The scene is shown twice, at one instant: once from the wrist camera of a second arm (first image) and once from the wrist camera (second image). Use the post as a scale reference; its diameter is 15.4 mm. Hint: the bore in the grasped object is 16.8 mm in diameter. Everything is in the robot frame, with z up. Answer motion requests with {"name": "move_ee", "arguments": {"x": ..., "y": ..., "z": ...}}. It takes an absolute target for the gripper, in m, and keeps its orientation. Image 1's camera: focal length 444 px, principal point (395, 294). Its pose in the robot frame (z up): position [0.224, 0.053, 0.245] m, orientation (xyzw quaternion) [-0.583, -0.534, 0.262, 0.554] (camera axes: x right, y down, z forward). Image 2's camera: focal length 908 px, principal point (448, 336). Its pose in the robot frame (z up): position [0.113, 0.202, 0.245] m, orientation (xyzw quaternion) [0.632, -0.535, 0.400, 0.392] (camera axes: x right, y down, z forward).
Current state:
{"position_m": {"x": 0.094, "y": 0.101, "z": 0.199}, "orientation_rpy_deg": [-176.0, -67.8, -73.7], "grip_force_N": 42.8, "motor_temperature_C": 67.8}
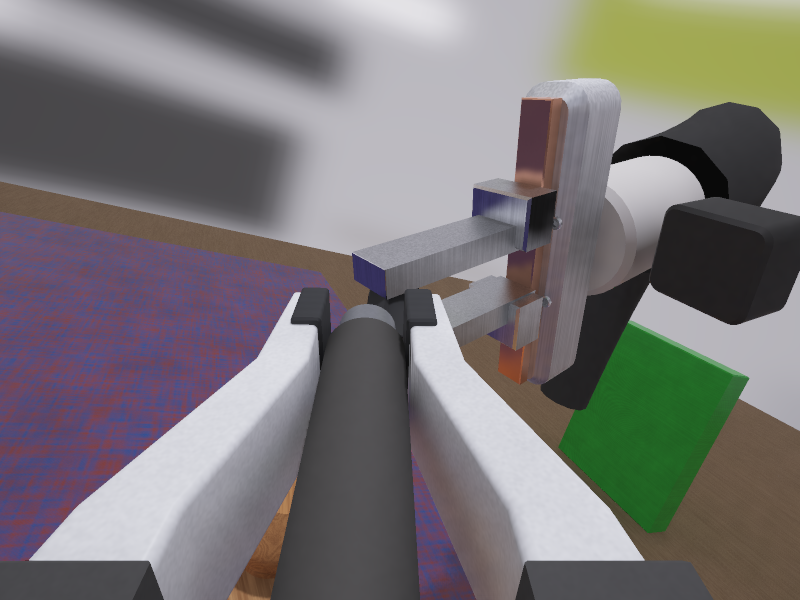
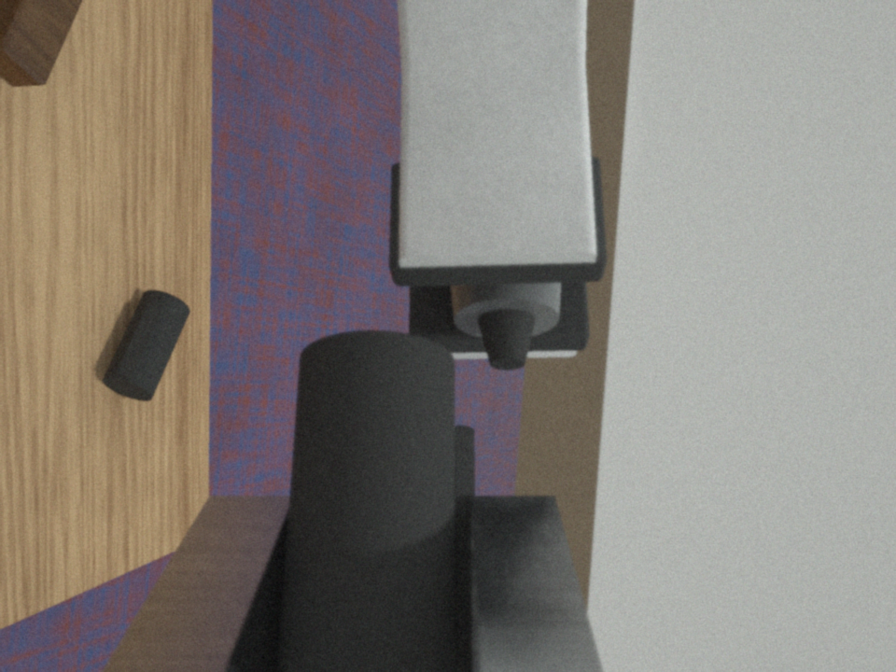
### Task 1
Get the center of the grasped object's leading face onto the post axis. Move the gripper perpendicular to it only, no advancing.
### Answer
{"name": "move_ee", "arguments": {"x": 0.094, "y": 0.090, "z": 0.212}}
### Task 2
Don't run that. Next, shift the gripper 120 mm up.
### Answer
{"name": "move_ee", "arguments": {"x": 0.094, "y": 0.101, "z": 0.319}}
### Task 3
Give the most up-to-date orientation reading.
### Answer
[-176.0, -67.8, -73.7]
